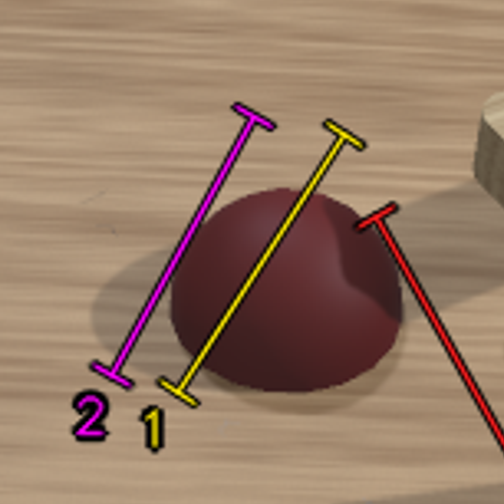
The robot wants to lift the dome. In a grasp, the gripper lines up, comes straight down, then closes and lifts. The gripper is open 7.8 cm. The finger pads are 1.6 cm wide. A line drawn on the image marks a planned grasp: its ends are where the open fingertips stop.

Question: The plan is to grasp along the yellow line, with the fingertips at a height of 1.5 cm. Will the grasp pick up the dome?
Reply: No
